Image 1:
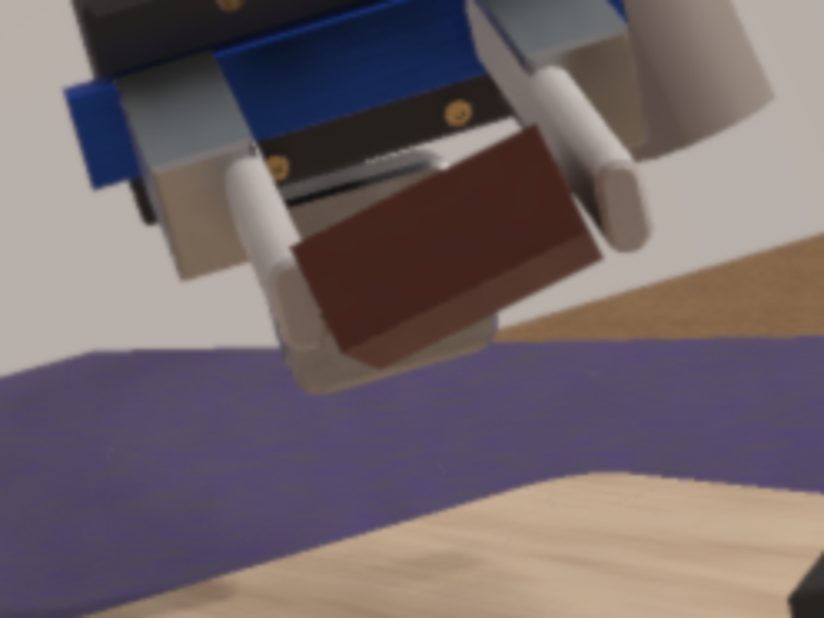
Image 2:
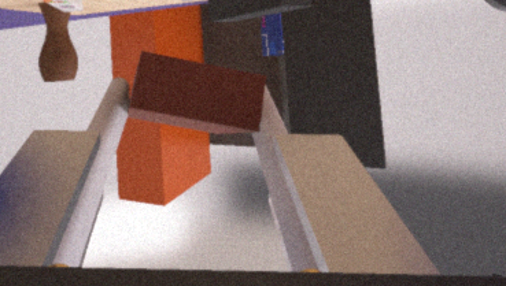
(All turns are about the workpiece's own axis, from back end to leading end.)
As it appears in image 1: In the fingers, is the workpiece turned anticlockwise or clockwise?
Anticlockwise
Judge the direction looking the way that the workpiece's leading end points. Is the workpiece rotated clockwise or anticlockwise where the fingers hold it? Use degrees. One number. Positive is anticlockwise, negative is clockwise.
-8.8
